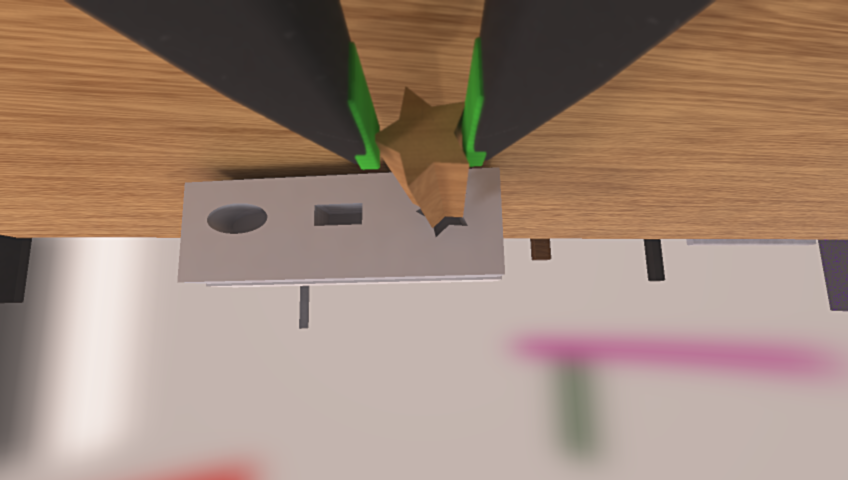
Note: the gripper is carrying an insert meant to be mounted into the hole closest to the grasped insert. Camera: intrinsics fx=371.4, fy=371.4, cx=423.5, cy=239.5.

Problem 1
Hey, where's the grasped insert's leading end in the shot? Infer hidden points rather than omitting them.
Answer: [440, 202]
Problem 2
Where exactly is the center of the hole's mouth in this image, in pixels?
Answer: [443, 210]
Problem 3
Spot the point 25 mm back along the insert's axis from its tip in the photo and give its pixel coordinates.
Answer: [437, 192]
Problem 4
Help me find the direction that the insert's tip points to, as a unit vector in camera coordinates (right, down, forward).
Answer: [0.09, 0.08, 0.99]
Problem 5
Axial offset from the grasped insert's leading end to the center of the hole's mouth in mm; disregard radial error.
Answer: Unclear from nearly end-on: about 0 to 21 mm. A look from the side would help.
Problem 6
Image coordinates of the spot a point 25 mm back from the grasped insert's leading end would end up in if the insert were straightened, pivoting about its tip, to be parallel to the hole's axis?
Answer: [437, 189]
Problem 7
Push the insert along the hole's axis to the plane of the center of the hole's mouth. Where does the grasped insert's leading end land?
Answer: [440, 207]
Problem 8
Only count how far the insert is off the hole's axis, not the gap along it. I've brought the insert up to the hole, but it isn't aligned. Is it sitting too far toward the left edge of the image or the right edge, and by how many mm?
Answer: The left edge, 1.7 mm
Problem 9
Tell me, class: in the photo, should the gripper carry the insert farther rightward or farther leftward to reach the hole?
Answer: It should carry it farther rightward.
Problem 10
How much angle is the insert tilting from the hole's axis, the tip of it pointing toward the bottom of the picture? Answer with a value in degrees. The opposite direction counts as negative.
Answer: -3.7
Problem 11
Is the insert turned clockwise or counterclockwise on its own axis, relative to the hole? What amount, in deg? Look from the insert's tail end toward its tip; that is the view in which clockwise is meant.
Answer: 0.0 degrees
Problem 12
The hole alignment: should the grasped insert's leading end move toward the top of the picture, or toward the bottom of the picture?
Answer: Down
